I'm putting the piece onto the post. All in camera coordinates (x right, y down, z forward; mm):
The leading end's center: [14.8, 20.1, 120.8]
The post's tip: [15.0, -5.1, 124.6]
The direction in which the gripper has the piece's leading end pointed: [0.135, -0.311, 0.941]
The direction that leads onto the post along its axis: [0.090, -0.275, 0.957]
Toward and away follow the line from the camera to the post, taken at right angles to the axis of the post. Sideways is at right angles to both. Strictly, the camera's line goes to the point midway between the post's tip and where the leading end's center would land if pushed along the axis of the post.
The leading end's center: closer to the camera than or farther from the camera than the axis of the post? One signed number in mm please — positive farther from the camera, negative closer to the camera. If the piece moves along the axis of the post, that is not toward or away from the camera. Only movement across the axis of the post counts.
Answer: 23.0

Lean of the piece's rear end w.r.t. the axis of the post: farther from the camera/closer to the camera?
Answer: farther

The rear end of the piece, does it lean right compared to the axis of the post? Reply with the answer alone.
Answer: no

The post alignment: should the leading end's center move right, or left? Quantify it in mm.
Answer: right, 1.7 mm
